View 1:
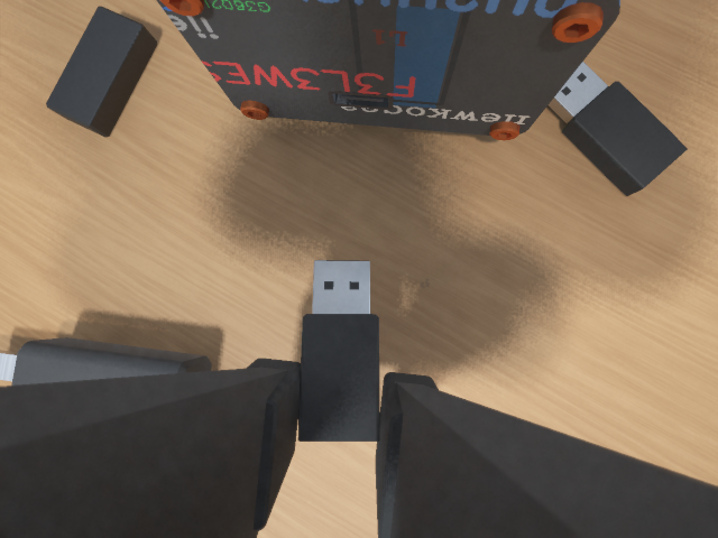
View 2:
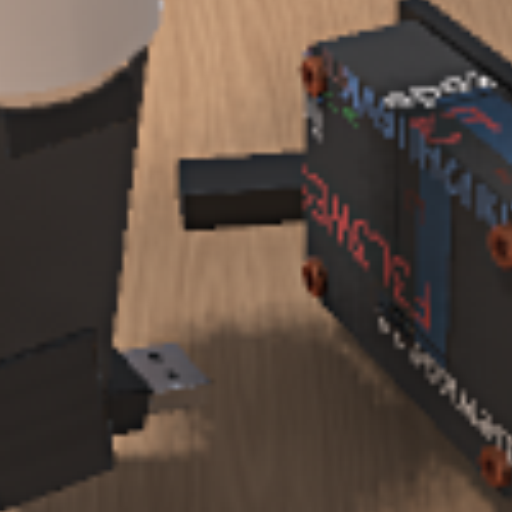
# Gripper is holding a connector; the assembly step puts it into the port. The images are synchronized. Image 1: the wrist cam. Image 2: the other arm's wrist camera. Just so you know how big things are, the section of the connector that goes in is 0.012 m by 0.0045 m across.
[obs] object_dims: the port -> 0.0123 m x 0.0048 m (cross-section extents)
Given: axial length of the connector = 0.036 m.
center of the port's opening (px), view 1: (360, 100)
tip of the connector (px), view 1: (342, 263)
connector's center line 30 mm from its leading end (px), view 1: (339, 408)
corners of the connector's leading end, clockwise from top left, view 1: (313, 259), (370, 259), (369, 266), (315, 266)
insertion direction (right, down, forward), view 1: [0.11, -0.99, 0.08]
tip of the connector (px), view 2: (191, 373)
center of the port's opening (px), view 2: (393, 313)
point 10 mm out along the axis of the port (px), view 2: (340, 329)
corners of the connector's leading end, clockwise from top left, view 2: (174, 341), (213, 381), (207, 405), (169, 365)
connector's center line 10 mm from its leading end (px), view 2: (137, 382)
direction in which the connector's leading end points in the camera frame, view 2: [0.84, -0.10, 0.54]
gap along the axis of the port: 36.7 mm
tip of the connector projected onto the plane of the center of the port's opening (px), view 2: (393, 313)
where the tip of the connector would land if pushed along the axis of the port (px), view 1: (360, 100)
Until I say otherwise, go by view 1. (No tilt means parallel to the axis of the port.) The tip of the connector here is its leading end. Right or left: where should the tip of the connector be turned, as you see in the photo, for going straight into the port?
right
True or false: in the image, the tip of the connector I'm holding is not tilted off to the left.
False
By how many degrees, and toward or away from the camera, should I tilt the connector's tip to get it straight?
13 degrees, toward the camera.
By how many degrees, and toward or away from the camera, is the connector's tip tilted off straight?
13 degrees, away from the camera.
